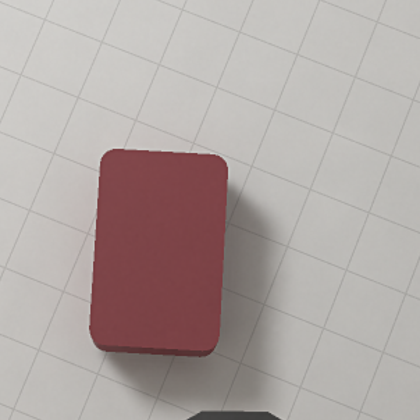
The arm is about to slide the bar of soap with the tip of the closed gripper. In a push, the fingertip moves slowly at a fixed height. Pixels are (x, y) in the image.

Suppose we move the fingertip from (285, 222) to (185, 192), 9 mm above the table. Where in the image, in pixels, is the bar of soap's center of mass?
(159, 254)

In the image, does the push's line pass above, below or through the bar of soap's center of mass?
Above it

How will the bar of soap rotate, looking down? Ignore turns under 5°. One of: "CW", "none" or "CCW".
CCW
